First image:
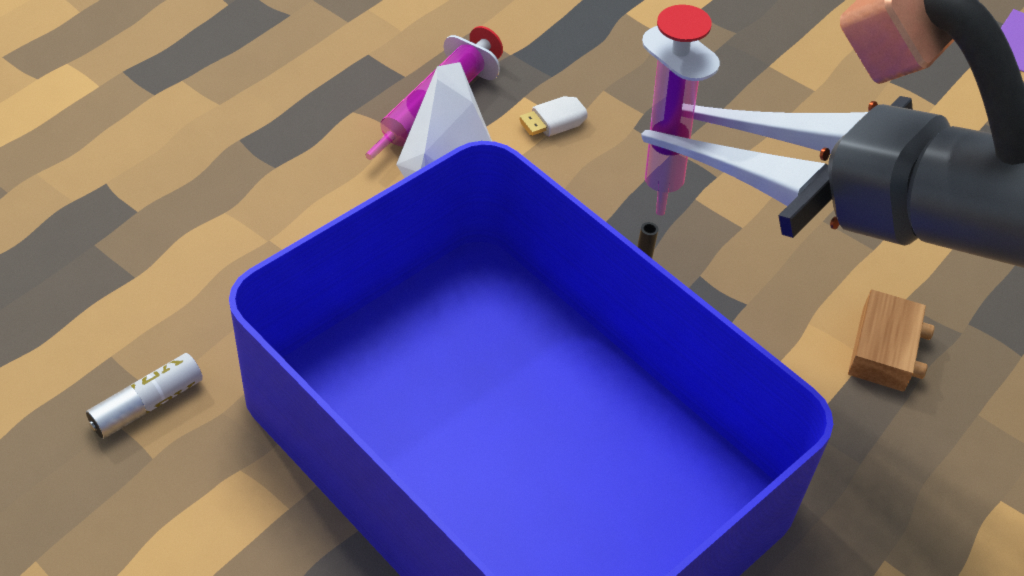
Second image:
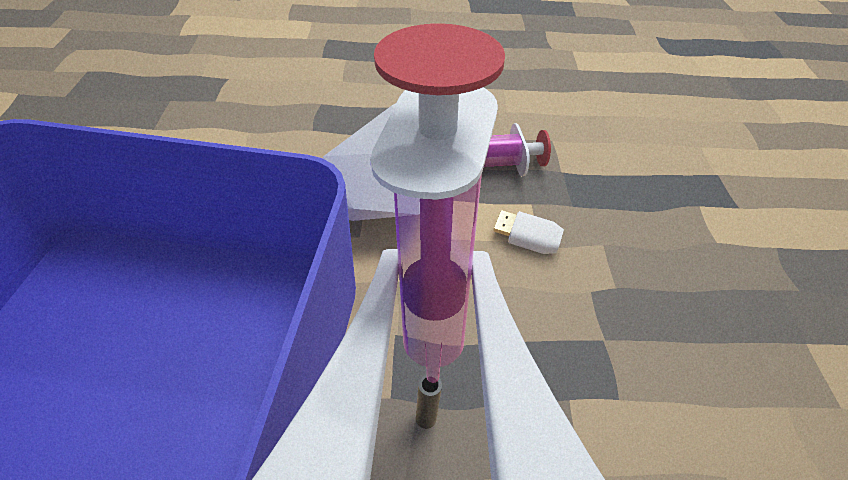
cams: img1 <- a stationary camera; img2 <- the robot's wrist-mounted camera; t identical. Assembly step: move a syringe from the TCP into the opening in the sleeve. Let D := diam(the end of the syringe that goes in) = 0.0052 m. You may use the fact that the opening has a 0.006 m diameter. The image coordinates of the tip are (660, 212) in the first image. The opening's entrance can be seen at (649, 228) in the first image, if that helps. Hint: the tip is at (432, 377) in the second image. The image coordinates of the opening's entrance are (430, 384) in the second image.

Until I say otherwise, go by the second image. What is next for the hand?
Tilt the syringe's tail end 3° right and 2° closer to the camera, pivoting on its tip. Move the syringe 1 mm left and 4 mm farther from the camera. Then push it straight in.
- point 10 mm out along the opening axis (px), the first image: (652, 214)
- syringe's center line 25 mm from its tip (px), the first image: (665, 174)
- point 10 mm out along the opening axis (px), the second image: (431, 371)
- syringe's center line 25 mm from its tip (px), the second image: (433, 335)
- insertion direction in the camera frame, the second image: [-0.05, 0.65, 0.76]
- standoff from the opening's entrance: 14 mm
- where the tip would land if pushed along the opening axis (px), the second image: (430, 394)
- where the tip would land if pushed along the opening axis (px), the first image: (656, 232)

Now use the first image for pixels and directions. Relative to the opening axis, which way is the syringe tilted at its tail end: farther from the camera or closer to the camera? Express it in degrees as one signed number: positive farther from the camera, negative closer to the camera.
-1

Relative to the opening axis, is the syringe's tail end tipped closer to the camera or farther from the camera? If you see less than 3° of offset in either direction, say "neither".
neither

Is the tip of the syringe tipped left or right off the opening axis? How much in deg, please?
3° right

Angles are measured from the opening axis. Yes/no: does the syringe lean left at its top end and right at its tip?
yes
